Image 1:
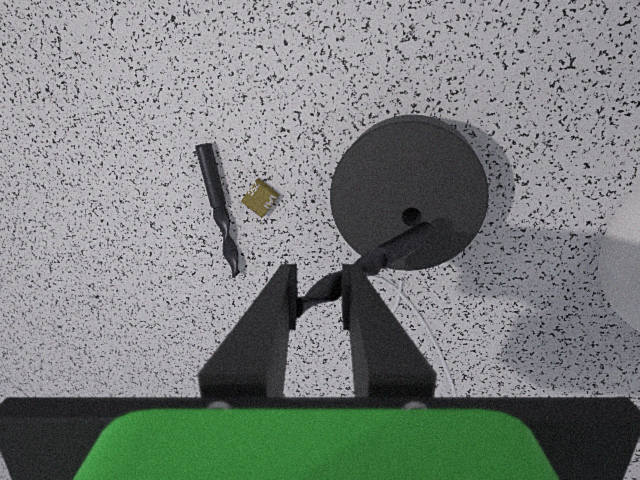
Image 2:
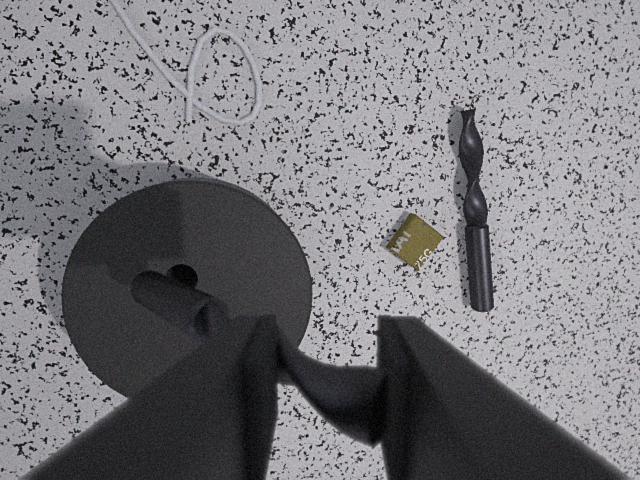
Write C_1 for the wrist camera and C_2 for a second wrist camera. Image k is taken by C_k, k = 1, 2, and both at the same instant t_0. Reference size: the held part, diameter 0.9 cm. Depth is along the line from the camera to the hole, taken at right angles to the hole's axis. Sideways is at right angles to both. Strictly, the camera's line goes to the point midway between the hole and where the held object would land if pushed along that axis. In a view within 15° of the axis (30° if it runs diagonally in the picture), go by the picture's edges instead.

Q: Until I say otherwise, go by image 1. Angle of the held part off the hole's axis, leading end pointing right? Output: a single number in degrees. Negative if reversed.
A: 30
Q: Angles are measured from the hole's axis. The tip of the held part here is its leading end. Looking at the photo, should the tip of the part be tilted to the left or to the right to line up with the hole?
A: To the left.
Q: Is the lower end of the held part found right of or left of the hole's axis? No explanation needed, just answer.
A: right
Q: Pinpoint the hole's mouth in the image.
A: (411, 217)
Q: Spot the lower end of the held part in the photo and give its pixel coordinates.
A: (426, 230)
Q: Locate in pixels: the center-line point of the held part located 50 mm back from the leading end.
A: (356, 273)
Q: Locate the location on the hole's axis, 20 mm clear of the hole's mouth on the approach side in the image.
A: (410, 232)
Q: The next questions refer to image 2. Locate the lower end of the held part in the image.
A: (147, 287)
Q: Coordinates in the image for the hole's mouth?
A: (181, 279)
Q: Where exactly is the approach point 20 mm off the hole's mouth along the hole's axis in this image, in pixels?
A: (171, 301)
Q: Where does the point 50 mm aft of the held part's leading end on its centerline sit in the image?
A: (251, 341)
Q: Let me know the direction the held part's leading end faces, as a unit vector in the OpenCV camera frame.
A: [-0.67, -0.11, 0.74]
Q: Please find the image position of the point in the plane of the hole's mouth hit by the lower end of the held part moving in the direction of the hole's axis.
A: (155, 275)
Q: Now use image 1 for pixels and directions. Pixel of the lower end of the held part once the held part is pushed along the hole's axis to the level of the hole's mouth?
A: (426, 221)
